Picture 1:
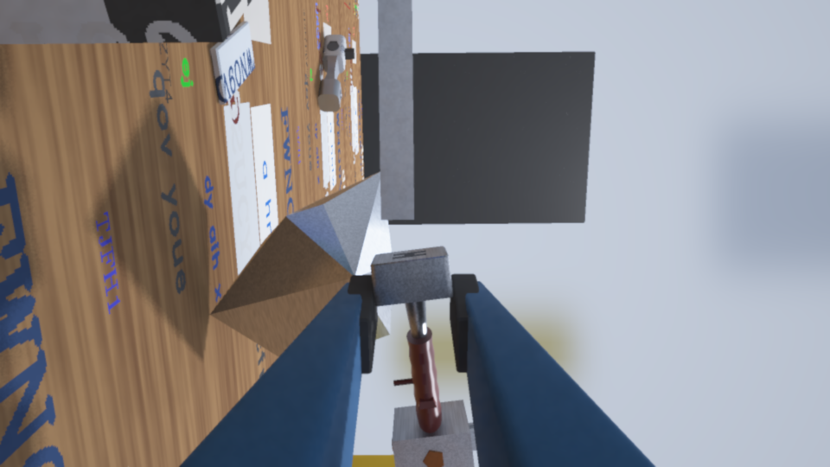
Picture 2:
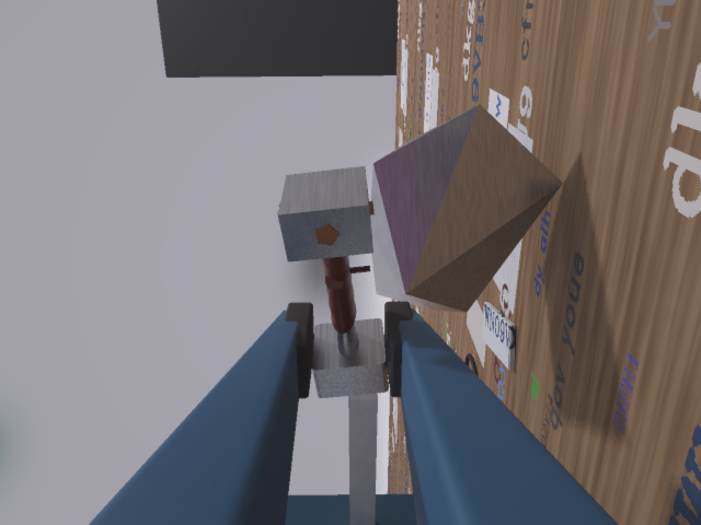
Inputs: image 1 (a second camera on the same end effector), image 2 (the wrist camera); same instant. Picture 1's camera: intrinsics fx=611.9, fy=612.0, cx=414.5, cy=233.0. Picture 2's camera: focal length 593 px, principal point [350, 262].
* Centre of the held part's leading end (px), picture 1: [409, 254]
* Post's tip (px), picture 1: [397, 218]
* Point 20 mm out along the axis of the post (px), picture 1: [399, 300]
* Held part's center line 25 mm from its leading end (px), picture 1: [422, 356]
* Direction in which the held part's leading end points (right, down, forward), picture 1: [-0.12, -0.99, -0.10]
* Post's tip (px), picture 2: [362, 389]
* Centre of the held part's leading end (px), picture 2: [352, 371]
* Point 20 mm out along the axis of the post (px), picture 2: [363, 330]
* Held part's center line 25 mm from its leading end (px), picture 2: [340, 293]
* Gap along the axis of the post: 8 mm
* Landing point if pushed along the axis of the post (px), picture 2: [353, 395]
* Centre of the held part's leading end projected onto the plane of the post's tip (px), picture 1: [408, 219]

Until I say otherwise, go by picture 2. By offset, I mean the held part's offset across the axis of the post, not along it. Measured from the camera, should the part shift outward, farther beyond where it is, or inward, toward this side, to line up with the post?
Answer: Outward

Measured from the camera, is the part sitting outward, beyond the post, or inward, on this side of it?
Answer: Inward

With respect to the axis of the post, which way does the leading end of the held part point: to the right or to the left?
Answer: Right

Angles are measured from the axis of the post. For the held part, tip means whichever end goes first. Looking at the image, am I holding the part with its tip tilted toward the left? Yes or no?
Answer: No

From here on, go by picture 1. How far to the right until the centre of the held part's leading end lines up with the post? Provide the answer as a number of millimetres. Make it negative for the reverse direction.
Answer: -3

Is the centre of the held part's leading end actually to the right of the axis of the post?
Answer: Yes

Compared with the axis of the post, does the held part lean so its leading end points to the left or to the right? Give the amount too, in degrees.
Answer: 6° left
